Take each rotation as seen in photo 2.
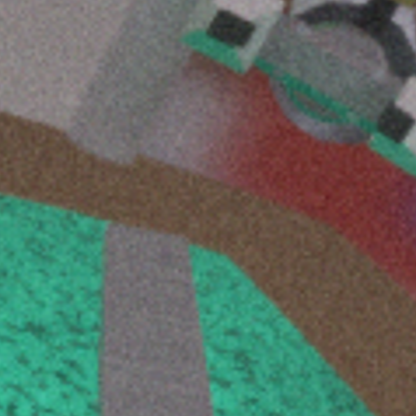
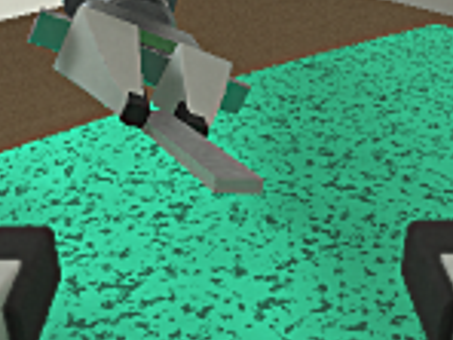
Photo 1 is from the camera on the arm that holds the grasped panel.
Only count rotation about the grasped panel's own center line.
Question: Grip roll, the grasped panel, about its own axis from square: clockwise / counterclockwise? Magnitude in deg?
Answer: Counterclockwise, 14°
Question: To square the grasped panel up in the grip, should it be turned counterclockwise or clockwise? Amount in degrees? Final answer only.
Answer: Clockwise, 14°
